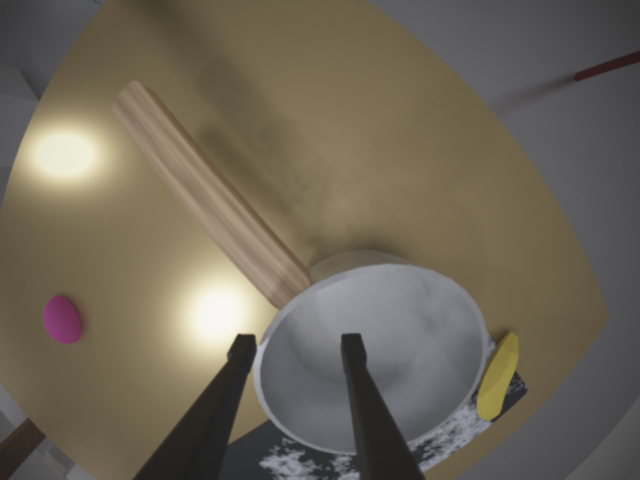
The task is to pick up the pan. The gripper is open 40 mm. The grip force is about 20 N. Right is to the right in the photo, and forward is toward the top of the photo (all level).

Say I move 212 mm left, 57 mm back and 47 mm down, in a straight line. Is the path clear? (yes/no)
no
